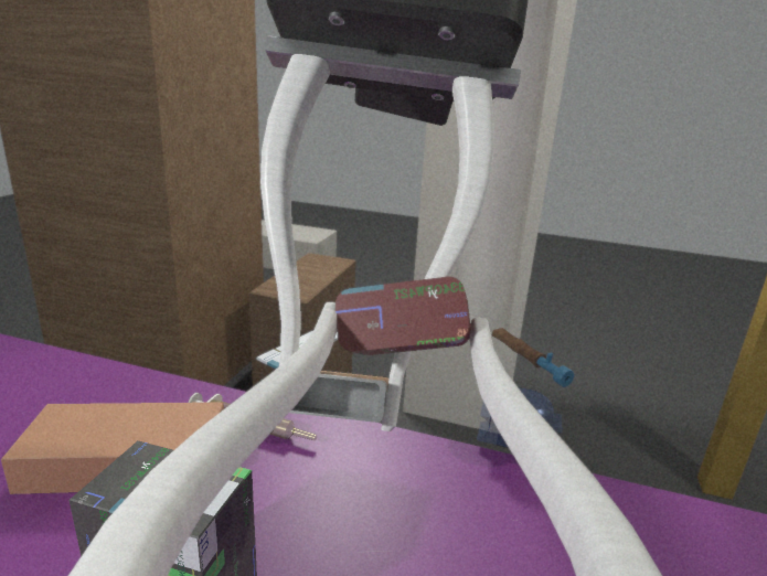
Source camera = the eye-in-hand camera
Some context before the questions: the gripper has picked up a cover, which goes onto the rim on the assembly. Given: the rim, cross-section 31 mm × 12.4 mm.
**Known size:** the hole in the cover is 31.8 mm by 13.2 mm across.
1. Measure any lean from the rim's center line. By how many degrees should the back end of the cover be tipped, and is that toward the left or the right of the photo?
10°, toward the right.
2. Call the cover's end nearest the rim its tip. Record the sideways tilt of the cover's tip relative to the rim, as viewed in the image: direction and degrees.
Right, 10°
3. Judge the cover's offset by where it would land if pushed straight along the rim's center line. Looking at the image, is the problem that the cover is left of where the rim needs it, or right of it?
It's right of it.
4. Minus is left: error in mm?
23.3 mm
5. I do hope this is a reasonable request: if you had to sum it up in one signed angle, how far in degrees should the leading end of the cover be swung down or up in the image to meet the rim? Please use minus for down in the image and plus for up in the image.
+2°
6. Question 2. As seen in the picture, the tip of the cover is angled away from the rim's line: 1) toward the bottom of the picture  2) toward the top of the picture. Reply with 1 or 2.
1
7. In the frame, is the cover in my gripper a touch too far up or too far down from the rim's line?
up
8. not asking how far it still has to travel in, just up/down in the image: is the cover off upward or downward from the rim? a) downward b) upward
b
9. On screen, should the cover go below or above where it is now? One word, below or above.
below
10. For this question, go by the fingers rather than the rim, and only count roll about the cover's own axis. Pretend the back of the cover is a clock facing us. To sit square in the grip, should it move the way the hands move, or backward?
It should move the way the hands move, 11°.
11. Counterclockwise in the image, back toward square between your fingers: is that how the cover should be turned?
No
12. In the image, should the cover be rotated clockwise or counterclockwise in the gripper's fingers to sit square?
clockwise
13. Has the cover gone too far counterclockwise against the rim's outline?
Yes
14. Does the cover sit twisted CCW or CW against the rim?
It sits twisted 11° CCW.
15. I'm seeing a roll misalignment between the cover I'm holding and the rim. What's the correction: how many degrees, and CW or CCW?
11° CW
